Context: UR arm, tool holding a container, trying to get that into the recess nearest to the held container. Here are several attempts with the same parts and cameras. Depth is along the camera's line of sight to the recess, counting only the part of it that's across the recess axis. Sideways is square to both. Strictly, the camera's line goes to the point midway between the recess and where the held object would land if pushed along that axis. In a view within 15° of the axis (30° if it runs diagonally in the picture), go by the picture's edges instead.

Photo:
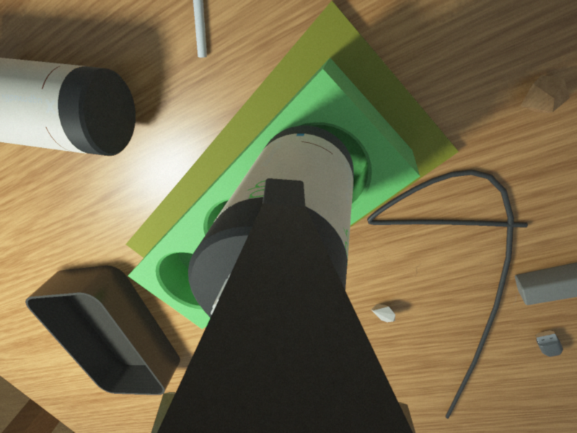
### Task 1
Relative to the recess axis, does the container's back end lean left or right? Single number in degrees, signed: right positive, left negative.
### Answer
0

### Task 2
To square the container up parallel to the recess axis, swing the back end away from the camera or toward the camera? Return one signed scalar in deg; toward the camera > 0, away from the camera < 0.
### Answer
0

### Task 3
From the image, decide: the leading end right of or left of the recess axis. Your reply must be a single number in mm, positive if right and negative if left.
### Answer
-8
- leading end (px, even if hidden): [306, 171]

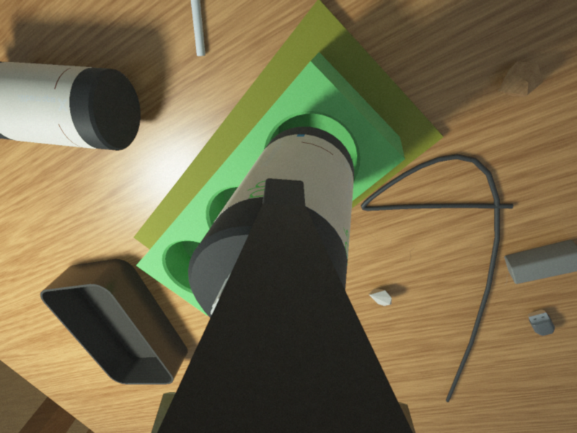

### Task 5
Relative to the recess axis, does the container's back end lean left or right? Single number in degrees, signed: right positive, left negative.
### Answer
0

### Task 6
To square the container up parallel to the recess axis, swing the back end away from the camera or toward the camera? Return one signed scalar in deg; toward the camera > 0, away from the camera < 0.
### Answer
0

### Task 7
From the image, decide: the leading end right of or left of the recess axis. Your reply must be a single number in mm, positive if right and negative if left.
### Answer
0
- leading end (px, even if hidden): [306, 171]

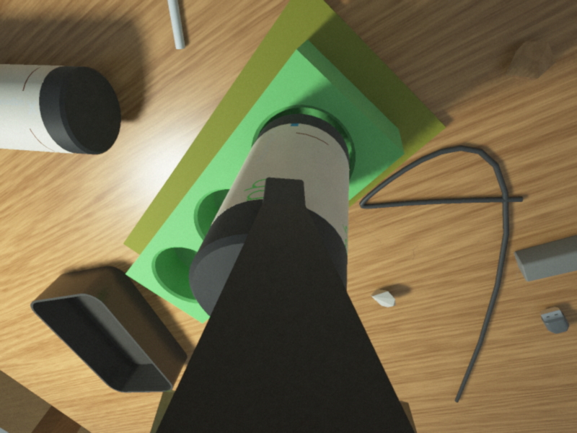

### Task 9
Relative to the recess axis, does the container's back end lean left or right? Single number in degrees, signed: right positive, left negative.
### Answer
3

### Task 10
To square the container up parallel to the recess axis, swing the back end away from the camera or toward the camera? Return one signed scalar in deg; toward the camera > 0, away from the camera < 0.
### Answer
3

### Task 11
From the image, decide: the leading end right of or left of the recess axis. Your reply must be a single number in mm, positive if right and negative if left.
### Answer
0
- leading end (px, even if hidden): [300, 159]

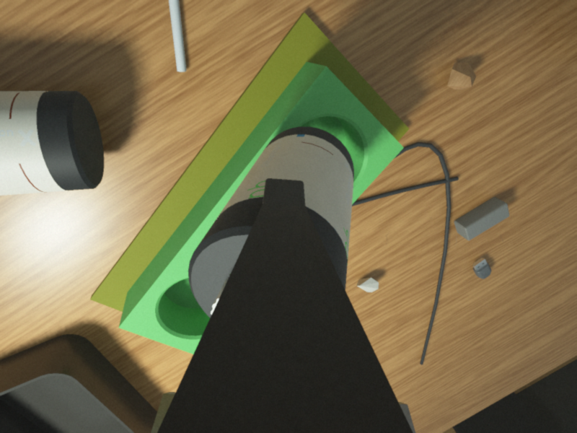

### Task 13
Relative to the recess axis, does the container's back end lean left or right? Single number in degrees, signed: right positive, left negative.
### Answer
-25

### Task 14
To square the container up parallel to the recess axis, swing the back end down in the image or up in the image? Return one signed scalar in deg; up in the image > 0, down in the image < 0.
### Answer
4

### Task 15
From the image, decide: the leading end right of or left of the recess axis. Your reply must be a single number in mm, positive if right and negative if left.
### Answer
-19
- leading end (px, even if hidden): [306, 171]

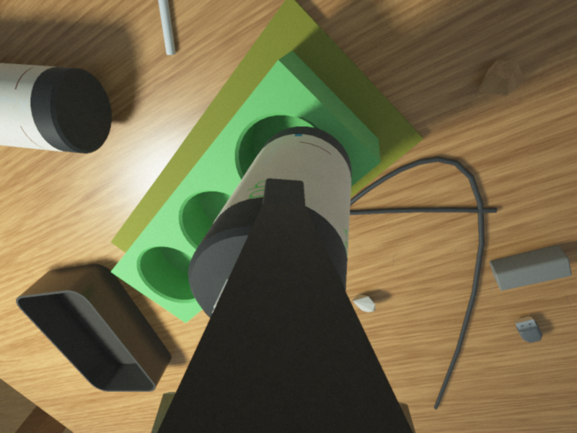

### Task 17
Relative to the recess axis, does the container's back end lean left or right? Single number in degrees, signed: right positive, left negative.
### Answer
1

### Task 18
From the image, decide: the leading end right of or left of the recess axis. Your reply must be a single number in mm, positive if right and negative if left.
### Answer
13
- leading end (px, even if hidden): [304, 171]
